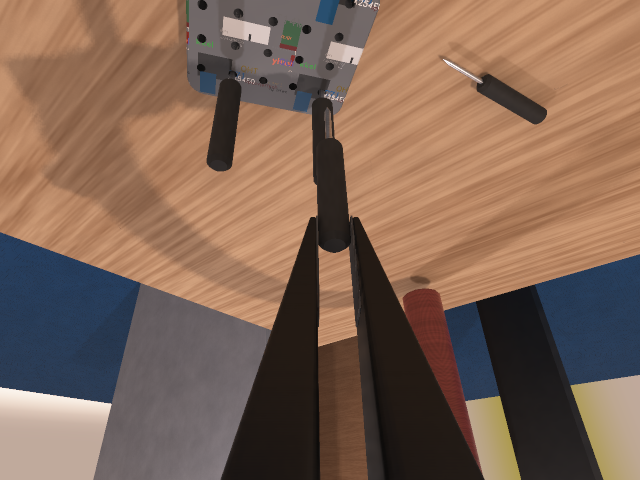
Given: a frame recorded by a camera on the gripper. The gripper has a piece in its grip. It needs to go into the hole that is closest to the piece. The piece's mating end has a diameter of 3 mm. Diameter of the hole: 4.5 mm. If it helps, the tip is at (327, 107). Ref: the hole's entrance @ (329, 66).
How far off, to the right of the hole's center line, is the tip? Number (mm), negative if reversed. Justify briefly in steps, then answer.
Tip at (327, 107), hole at (329, 66)
Gap along the axis ≈ 31.5 mm
Pushed straight in, it lands at (325, 68)
Its miss has a component of 4.7 px to the left
Scale that way ≈ 1.9 px/mm
Offset = 4.7 / 1.9 = 2.5 mm
=> -2.5
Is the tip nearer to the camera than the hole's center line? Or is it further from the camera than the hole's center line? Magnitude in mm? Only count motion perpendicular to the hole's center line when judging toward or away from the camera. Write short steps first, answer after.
Tip at (327, 107), hole at (329, 66)
Gap along the axis ≈ 31.5 mm
Pushed straight in, it lands at (325, 68)
Its miss has a component of 1.4 px further from the camera
Scale that way ≈ 1.71 px/mm
Offset = 1.4 / 1.71 = 0.8 mm
=> 0.8 mm further
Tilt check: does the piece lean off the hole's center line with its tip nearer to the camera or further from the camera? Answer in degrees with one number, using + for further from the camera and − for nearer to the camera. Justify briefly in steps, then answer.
Tip at (327, 107)
50 mm back along its center line: (330, 173)
If it were straight, that would be at (331, 186)
The difference has a component of 12.0 px nearer to the camera
At about 1.62 px/mm, that's 12.0 / 1.62 = 7.4 mm
Its tail end leans asin(7.4 / 50) = 9° that way, so its tip points further from the camera
=> 9
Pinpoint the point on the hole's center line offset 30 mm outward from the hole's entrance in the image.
(332, 103)
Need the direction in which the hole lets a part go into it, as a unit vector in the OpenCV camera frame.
[-0.01, -0.84, 0.54]
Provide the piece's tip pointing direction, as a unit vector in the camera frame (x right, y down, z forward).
[0.00, -0.75, 0.66]
